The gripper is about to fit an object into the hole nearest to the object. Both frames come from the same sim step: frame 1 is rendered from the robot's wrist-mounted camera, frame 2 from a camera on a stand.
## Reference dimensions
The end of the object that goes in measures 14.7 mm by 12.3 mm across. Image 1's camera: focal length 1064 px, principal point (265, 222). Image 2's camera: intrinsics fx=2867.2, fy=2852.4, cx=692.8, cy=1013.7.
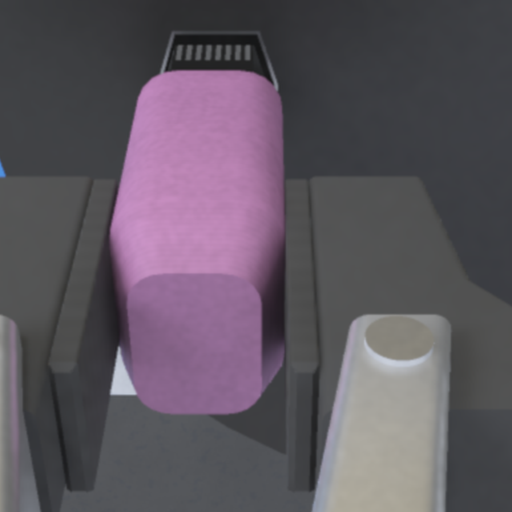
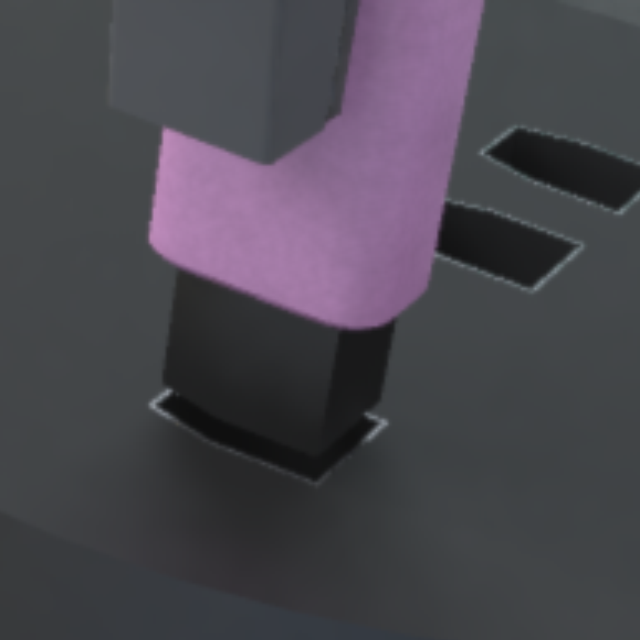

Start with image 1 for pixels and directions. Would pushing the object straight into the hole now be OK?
Yes. It's lined up and straight, so guide it straight in.

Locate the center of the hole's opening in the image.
(217, 96)

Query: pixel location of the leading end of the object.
(216, 104)

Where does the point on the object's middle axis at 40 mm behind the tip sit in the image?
(197, 334)

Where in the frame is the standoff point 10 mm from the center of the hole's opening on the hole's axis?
(213, 139)

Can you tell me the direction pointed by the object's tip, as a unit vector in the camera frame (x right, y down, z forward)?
[0.00, -0.56, 0.83]

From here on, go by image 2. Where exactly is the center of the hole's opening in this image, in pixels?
(264, 418)

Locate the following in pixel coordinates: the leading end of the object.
(267, 399)

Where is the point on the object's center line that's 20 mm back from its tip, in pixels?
(305, 169)

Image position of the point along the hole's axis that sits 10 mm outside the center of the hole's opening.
(281, 307)

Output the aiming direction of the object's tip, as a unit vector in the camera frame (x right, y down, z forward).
[-0.24, 0.76, 0.61]

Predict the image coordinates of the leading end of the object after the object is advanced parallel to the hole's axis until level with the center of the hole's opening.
(263, 419)

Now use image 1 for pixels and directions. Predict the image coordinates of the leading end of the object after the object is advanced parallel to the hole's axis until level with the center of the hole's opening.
(216, 96)
